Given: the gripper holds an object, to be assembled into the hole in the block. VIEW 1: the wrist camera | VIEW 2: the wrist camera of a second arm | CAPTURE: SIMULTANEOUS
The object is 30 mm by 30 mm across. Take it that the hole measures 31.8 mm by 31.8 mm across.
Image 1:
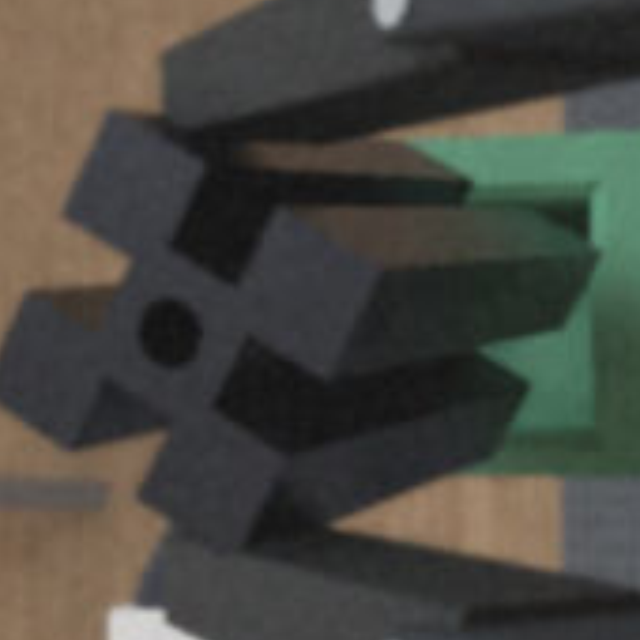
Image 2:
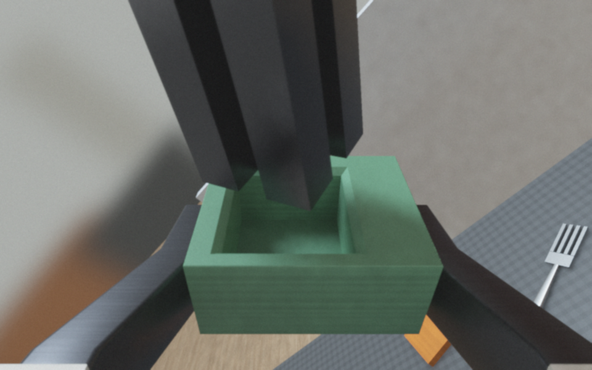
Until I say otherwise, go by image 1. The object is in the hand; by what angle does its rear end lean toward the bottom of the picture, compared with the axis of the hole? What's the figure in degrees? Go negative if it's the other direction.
3
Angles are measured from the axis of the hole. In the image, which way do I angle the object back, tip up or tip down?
Tip down
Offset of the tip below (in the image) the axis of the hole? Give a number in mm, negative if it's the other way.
-2
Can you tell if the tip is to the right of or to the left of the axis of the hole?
left
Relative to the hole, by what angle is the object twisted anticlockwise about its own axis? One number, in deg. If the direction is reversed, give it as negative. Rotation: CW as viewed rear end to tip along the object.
-30
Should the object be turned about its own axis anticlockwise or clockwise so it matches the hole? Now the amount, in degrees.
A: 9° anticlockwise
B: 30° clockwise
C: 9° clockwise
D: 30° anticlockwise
D
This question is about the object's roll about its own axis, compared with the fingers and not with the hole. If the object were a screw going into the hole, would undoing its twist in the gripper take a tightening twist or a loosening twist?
It would take a loosening twist of 30 degrees.
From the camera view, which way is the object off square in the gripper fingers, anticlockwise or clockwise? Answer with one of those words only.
clockwise
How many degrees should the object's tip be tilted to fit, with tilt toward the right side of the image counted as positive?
-10°
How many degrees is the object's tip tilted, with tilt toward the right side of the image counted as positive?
10°
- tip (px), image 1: (447, 298)
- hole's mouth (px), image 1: (470, 317)
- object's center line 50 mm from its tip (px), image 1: (291, 318)
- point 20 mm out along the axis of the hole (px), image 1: (447, 315)
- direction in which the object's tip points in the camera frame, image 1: [0.43, -0.04, 0.90]
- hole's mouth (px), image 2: (289, 203)
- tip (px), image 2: (285, 157)
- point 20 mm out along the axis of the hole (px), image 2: (288, 138)
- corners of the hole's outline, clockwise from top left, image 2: (236, 170), (341, 170), (357, 247), (220, 247)
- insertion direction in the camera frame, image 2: [0.00, 0.81, 0.58]
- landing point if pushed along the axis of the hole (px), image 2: (285, 198)
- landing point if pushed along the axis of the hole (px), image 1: (463, 299)
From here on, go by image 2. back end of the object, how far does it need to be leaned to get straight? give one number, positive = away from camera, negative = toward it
+3°
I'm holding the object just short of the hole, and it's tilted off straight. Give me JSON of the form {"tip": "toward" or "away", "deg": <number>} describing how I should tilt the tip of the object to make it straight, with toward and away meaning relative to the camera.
{"tip": "toward", "deg": 3}
